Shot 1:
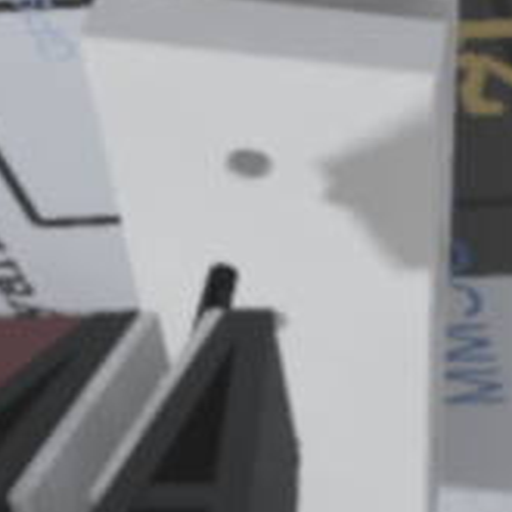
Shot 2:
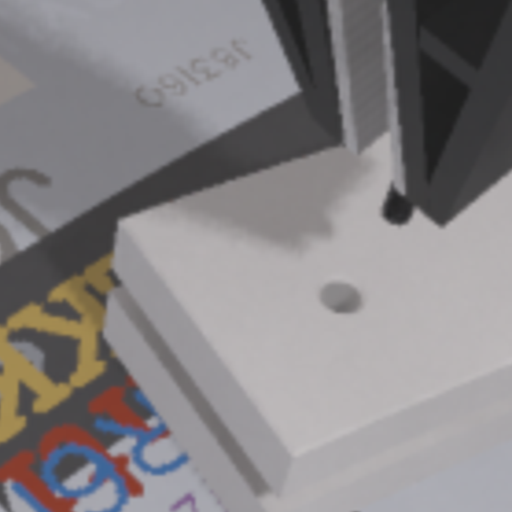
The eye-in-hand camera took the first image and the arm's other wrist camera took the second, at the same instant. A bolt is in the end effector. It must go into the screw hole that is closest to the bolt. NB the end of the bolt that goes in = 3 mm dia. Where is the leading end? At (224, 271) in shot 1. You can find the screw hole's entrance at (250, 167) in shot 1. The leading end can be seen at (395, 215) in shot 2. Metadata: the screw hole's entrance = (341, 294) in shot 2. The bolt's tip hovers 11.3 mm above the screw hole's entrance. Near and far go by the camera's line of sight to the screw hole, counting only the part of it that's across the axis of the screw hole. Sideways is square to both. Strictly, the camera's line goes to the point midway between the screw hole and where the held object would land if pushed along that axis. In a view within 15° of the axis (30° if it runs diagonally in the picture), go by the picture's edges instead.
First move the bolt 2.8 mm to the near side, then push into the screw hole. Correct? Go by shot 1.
Yes. It's already straight, so go ahead.
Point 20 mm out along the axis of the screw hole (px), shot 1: (207, 326)
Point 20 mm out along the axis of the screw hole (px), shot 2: (391, 155)
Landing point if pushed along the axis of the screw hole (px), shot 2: (367, 289)
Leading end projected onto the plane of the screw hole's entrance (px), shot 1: (247, 185)

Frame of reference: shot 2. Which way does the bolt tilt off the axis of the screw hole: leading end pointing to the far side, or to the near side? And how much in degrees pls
Unclear from this view: probably between 24 deg to the near side and 8 deg to the far side. I'd look again from closer, or from another side.

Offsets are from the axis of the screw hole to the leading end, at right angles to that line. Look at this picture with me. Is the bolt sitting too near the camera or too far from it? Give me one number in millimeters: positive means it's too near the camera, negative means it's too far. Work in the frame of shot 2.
-1.7 mm

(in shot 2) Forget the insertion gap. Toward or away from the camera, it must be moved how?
Toward the camera
